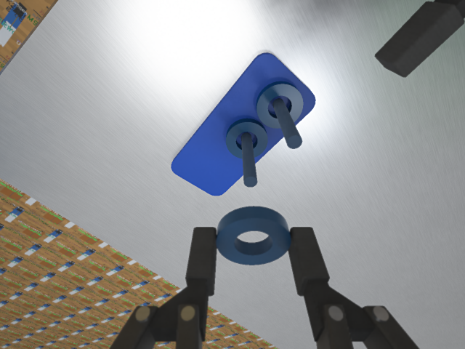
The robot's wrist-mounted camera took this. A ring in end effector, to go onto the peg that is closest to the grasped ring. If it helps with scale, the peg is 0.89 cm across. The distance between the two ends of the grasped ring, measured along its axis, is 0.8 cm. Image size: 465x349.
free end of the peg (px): (250, 182)
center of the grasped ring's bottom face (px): (252, 230)
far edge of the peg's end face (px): (251, 187)
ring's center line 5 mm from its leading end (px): (253, 239)
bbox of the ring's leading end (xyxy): [217, 205, 287, 252]
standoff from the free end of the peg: 42.3 mm
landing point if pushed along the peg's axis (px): (248, 178)
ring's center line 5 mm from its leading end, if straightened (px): (253, 239)

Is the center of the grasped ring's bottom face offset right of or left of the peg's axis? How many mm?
1.4 mm left

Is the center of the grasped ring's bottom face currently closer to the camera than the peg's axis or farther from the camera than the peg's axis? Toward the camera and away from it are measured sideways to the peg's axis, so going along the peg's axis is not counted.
closer

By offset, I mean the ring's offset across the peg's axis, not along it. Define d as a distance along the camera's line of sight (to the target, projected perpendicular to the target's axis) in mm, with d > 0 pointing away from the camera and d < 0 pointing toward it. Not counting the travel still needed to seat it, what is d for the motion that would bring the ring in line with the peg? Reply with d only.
3.5
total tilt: 0°
